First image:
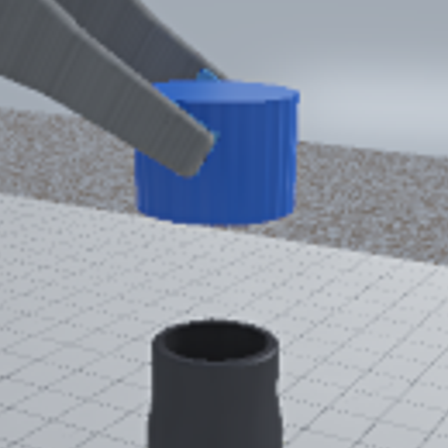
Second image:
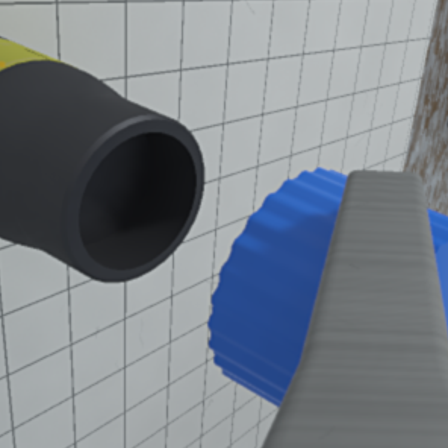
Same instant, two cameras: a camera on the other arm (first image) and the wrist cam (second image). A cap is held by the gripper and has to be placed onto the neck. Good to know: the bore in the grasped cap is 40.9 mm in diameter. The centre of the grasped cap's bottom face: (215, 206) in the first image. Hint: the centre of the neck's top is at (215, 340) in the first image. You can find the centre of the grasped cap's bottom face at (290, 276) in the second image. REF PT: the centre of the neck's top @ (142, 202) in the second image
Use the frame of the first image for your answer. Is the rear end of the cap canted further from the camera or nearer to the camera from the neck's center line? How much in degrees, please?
0 degrees
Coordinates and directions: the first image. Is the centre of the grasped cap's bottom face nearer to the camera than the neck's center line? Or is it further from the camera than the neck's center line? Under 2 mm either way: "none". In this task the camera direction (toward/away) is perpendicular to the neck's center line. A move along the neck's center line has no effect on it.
none
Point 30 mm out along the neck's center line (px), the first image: (215, 245)
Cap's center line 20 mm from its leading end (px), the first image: (215, 134)
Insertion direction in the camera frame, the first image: [-0.02, 0.90, 0.44]
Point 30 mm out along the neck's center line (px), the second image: (245, 253)
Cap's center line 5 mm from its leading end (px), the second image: (310, 286)
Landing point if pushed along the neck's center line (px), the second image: (142, 203)
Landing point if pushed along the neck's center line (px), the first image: (214, 340)
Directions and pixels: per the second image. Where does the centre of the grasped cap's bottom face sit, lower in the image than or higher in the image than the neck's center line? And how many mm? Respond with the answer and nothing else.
0.2 mm lower
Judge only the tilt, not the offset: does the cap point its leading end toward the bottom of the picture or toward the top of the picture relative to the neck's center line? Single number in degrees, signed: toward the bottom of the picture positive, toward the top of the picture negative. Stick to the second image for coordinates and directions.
0
